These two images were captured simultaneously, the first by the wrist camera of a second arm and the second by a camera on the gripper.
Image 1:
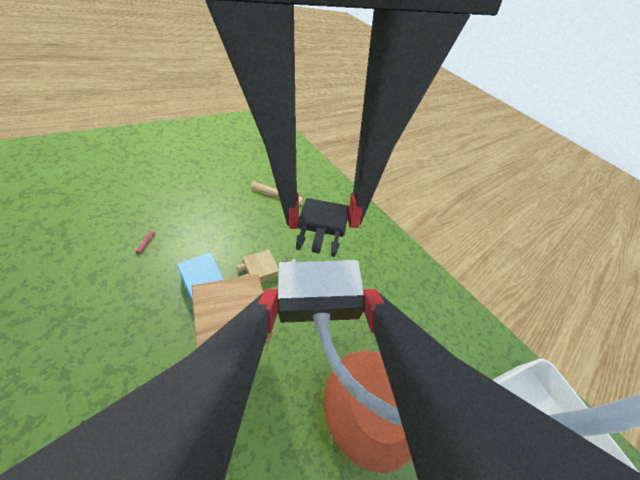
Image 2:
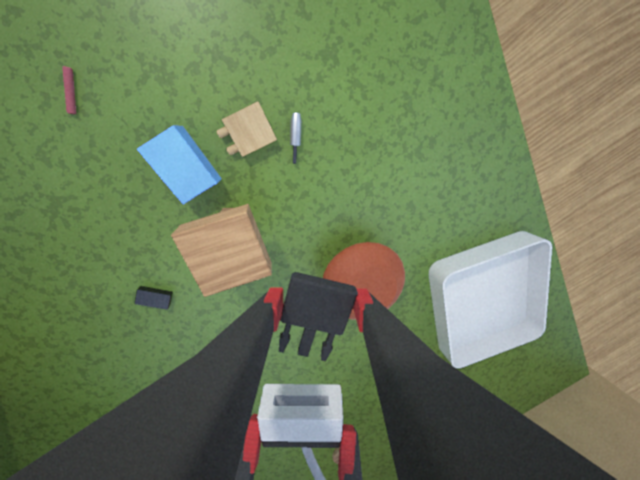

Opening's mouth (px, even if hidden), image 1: (318, 269)
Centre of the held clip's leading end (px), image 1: (315, 251)
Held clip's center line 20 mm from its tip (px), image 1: (321, 226)
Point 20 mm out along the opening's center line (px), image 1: (316, 236)
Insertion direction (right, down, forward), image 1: [0.06, 0.84, -0.54]
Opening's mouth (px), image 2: (301, 400)
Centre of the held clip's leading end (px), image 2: (302, 353)
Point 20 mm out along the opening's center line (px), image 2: (300, 373)
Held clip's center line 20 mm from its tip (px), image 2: (313, 320)
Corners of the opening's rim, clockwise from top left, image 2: (274, 395), (329, 395), (329, 406), (272, 405)
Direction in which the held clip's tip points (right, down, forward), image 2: [-0.27, 0.90, 0.33]
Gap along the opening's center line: 18.0 mm
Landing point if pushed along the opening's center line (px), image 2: (303, 377)
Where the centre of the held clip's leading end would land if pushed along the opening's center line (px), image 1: (317, 279)
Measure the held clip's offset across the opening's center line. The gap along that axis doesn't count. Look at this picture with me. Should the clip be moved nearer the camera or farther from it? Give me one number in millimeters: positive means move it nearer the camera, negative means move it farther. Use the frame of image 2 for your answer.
+12.2 mm
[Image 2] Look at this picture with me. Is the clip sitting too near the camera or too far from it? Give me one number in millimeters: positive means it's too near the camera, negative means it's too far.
-12.2 mm
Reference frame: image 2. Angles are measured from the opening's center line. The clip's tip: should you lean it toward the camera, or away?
away
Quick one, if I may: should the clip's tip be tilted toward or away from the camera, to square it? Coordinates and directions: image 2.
Away
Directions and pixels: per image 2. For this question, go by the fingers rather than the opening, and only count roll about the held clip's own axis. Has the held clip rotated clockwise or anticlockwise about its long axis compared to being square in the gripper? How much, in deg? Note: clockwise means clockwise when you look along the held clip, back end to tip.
1° anticlockwise
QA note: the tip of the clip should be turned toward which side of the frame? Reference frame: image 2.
Right
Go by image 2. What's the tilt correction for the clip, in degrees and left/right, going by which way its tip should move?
15° right
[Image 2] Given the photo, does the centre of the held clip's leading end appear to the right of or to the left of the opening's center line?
Right
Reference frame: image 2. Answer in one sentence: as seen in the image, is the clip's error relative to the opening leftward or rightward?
Its error is rightward.
